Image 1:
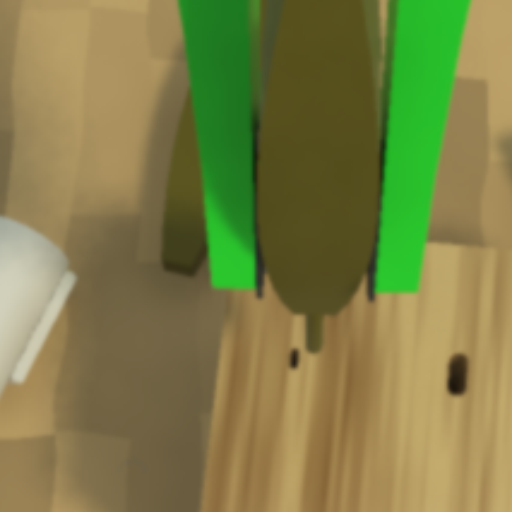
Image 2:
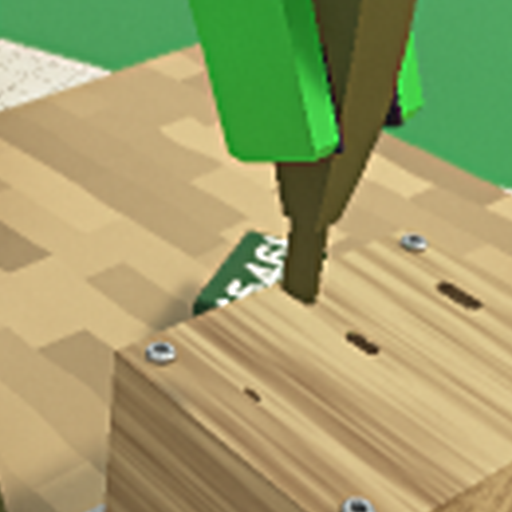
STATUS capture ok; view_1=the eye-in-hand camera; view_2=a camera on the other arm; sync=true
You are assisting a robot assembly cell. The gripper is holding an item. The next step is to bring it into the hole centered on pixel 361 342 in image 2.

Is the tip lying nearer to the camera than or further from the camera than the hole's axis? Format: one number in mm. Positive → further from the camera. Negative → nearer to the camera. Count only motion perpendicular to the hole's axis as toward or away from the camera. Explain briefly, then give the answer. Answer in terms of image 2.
Image 2: tip at (298,295), hole at (361,342)
Image 1: tip at (314,332), hole at (457,373)
Let g be the gap along the axis, d the offset away from image 2's camera, and s the offset to the right in image 2
s ≈ -11.4 mm
In image 2 it looks 5.2 mm out along the axis: 0.81 g + 0.58 d + 0.02 s = 5.2
In image 1 it looks -20.8 mm across the axis (right is positive): 0.59 d + 0.81 s = -20.8
Solving: g = 20.7 mm, d = -19.6 mm
Answer: -19.6
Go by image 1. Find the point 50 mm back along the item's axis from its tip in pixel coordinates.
(319,146)
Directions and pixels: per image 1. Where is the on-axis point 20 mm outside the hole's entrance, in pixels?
(475,325)
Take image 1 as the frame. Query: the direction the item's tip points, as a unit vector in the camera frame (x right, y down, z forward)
[0.00, 0.22, 0.98]
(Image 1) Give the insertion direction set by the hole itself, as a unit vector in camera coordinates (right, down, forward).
[0.00, 0.22, 0.98]
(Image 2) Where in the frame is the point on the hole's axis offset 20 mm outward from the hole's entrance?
(380,245)
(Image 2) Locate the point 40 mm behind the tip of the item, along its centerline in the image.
(336,55)
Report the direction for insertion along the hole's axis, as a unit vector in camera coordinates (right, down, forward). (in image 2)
[-0.06, 0.83, 0.56]
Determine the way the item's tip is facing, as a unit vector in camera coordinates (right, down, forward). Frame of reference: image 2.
[-0.06, 0.83, 0.56]
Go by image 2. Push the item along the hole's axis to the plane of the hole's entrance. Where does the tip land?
(281,398)
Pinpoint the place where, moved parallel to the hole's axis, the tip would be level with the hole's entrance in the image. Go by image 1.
(312,381)
